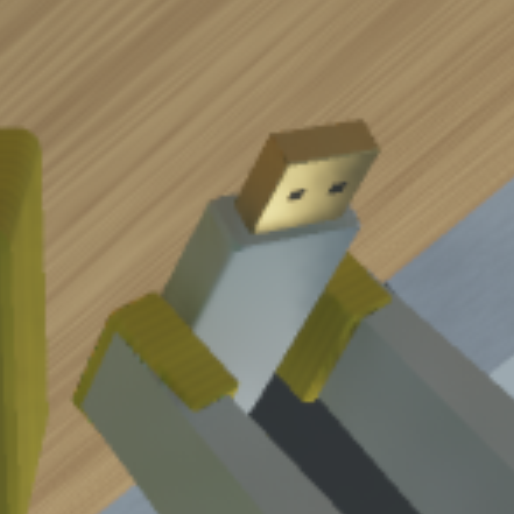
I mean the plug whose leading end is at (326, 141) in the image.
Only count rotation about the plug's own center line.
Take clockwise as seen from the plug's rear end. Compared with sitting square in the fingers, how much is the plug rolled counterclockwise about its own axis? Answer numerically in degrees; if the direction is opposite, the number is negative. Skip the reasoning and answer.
+15

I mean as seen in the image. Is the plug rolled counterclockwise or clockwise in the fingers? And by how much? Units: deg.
clockwise, 15°
